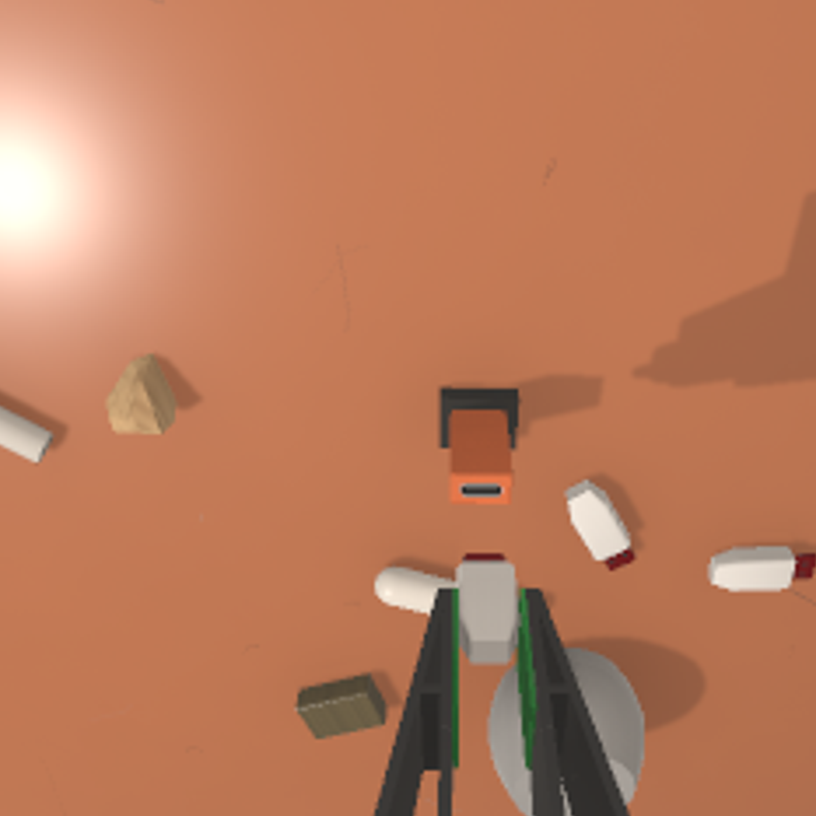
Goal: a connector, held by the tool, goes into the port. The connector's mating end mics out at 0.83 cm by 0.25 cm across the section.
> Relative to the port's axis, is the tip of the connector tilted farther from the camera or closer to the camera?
farther
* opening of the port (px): (481, 490)
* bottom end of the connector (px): (484, 558)
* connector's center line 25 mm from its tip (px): (489, 640)
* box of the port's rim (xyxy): [461, 484, 501, 496]
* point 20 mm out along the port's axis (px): (483, 545)
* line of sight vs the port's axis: 32°
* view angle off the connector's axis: 33°
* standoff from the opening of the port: 24.1 mm
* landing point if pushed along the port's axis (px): (481, 490)
